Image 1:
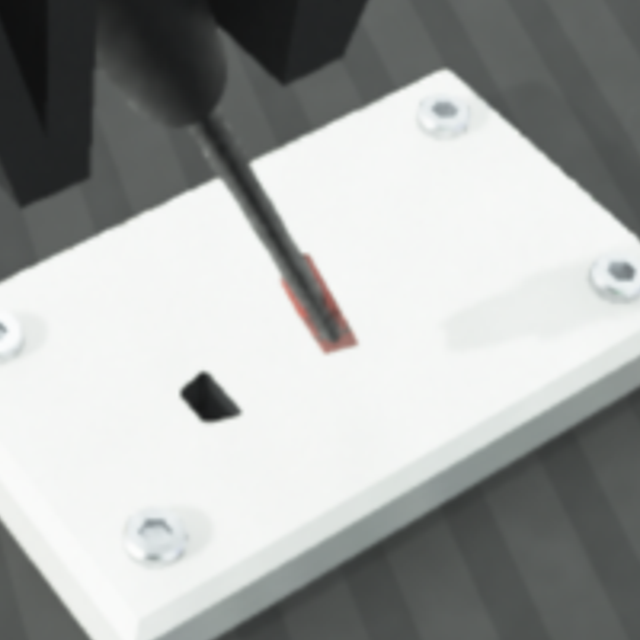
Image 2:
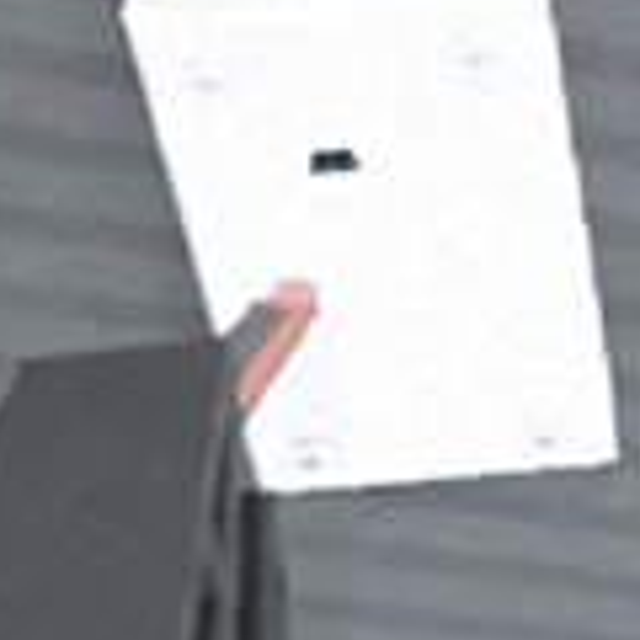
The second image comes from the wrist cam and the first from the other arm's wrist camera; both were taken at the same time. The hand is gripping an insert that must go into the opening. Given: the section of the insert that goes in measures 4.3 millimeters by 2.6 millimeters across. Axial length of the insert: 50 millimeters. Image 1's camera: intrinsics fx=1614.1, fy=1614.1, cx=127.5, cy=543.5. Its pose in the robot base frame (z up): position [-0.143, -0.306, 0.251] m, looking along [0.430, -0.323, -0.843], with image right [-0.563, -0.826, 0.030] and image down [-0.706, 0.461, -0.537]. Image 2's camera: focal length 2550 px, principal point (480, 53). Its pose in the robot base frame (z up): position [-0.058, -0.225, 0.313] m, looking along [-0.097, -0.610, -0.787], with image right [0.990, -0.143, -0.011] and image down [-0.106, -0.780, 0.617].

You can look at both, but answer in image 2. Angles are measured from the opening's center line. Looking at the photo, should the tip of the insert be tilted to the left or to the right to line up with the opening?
To the left.
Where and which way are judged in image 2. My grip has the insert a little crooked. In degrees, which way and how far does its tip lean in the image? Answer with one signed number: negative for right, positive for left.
-10°
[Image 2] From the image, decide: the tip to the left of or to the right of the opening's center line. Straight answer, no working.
Left
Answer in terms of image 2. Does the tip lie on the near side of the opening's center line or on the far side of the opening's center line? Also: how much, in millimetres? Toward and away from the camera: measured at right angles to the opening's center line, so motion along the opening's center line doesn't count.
Far side, 8 mm
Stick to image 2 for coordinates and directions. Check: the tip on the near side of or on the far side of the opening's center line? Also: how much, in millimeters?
Far side, 8 mm
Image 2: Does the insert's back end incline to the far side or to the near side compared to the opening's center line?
Near side
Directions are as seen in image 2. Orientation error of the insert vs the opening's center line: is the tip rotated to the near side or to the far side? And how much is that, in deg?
Far side, 26°
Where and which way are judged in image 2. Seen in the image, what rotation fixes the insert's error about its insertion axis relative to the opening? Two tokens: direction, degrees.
anticlockwise 12
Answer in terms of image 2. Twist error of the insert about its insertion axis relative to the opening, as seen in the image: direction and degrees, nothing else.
clockwise 12°
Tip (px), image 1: (330, 329)
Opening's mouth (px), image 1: (207, 399)
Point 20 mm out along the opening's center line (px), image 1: (231, 196)
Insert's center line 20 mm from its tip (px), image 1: (257, 207)
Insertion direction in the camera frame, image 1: [-0.03, 0.54, 0.84]
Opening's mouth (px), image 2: (333, 161)
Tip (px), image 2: (298, 290)
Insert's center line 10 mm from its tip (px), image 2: (270, 328)
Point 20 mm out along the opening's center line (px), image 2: (317, 340)
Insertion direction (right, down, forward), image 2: [0.01, -0.62, 0.79]
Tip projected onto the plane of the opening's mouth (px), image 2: (303, 231)
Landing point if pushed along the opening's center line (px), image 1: (317, 391)
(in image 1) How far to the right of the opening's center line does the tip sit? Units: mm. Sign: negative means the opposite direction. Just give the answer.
+8
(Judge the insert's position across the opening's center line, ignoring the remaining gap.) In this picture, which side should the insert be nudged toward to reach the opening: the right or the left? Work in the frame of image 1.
It should be nudged toward the left.
